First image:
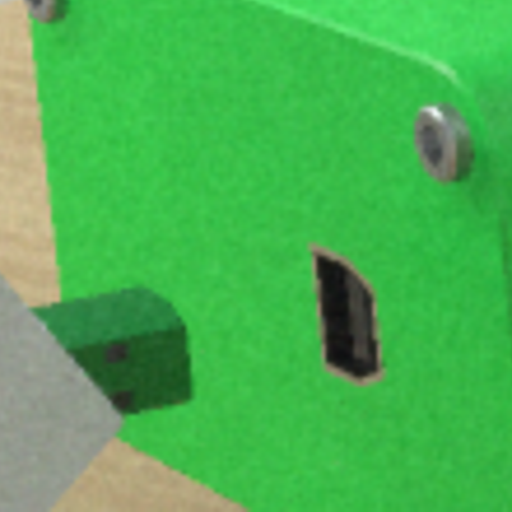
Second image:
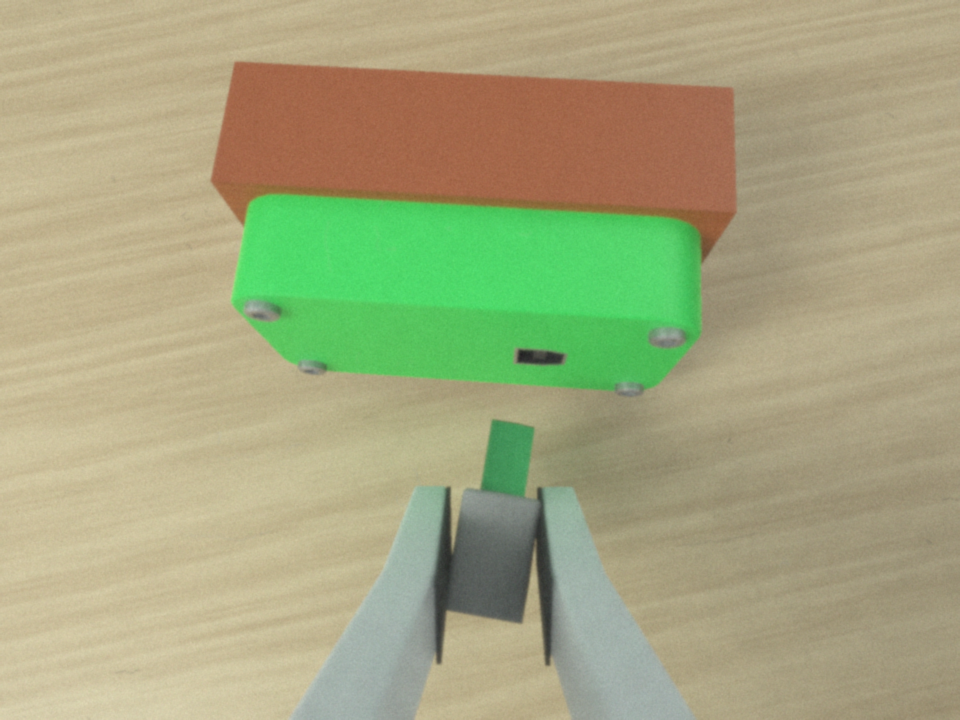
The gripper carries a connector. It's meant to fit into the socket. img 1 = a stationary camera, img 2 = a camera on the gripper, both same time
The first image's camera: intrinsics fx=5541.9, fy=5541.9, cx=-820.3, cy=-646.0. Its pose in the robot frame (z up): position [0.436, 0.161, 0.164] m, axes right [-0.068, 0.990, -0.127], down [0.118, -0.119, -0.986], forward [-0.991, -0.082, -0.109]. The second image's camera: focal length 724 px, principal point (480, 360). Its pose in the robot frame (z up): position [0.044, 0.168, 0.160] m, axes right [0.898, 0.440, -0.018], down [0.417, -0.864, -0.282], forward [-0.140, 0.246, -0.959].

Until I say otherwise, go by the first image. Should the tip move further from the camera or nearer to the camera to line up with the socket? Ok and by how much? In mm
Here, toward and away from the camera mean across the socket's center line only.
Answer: 4 mm nearer
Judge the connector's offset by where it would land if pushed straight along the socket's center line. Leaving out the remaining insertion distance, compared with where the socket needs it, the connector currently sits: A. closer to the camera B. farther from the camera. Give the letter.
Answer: B
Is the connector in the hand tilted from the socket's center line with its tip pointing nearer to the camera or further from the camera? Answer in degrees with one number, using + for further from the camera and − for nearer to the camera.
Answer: -5
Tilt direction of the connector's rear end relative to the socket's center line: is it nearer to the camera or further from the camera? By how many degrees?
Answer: 5 degrees further
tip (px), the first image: (172, 349)
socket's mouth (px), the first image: (348, 319)
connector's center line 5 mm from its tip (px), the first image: (108, 362)
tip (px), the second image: (513, 426)
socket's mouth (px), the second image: (539, 357)
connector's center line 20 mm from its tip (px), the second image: (494, 545)
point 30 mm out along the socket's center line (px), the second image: (530, 533)
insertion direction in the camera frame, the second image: [0.08, -0.96, 0.28]
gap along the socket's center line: 12 mm
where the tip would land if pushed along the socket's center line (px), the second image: (517, 356)
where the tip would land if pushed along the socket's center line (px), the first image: (322, 314)
